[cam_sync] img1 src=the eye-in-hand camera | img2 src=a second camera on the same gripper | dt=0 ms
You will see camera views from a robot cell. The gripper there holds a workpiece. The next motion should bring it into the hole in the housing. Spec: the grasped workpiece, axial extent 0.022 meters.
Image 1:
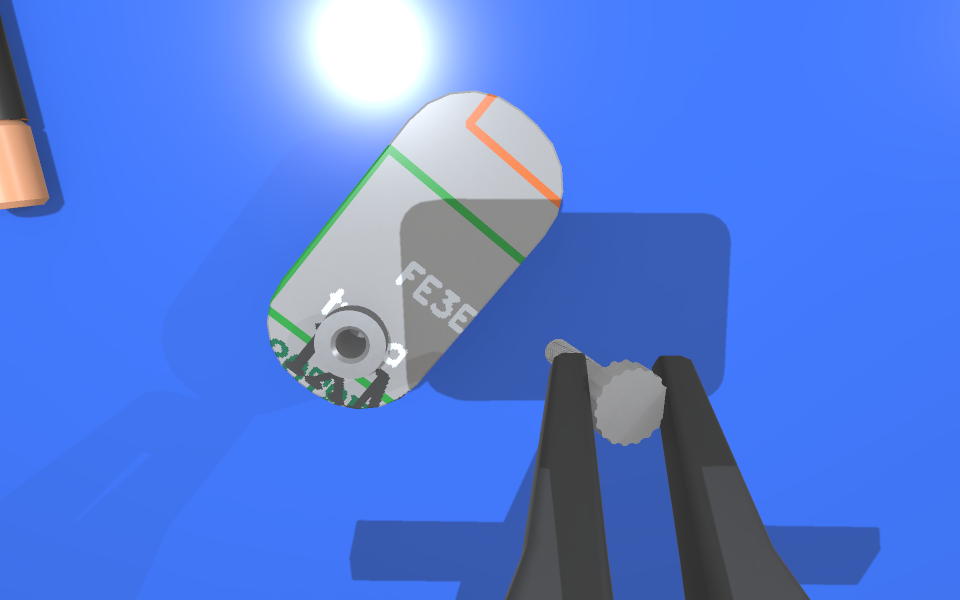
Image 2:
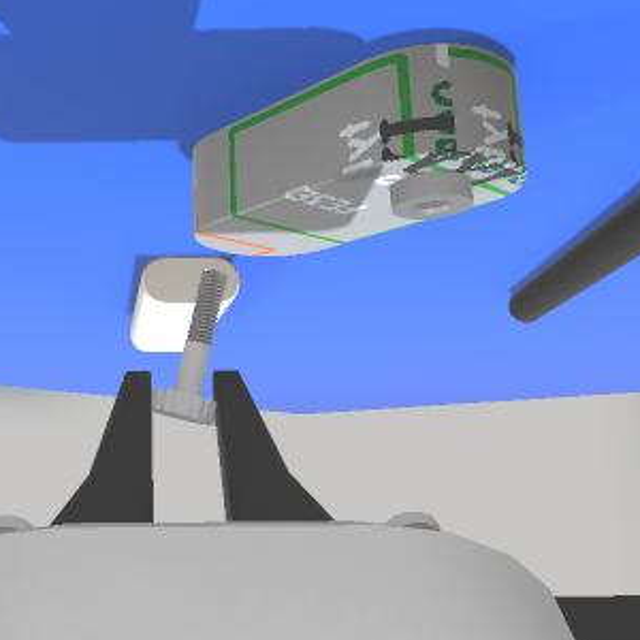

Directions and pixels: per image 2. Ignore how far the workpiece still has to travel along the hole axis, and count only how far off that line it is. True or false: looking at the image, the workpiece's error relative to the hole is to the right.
False
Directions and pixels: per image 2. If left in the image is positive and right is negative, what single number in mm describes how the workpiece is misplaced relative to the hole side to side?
+31.6 mm
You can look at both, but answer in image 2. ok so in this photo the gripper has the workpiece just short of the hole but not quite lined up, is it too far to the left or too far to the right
too far to the left
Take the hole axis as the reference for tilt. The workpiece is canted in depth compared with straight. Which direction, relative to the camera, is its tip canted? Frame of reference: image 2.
Away from the camera
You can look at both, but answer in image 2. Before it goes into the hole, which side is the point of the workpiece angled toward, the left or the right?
It's angled toward the right.
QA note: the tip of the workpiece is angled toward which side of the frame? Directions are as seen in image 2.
Right
